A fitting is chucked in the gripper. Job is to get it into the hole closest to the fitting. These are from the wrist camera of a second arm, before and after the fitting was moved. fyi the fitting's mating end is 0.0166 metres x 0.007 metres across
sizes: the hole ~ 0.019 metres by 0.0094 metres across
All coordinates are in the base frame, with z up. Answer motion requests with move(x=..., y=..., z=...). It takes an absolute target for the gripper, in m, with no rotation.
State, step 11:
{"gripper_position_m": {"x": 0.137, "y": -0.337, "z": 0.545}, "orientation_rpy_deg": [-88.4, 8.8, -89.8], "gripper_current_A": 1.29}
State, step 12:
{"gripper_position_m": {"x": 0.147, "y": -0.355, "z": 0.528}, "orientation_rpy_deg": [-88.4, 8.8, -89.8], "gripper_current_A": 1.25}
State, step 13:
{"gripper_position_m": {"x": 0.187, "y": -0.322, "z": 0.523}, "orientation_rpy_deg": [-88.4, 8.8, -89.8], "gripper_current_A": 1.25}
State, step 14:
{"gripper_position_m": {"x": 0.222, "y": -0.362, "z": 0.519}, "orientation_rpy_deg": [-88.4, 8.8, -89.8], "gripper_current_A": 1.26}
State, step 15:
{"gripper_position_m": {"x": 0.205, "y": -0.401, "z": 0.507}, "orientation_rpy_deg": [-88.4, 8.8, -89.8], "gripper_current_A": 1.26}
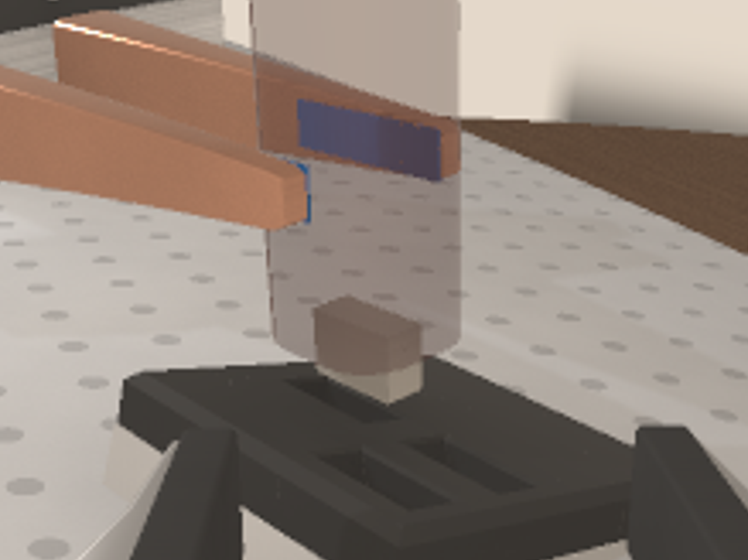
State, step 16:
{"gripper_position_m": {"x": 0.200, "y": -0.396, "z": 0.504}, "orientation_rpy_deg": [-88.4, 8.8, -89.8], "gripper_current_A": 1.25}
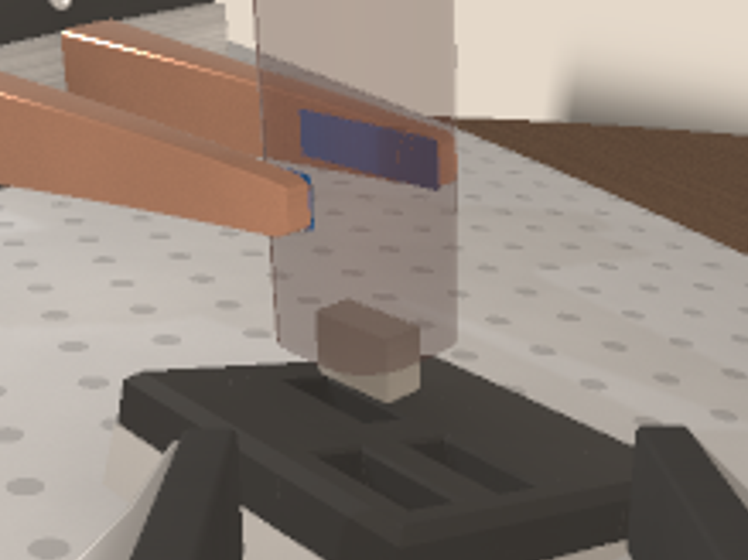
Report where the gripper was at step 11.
{"x": 0.137, "y": -0.337, "z": 0.545}
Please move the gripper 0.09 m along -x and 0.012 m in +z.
move(x=0.110, y=-0.396, z=0.516)
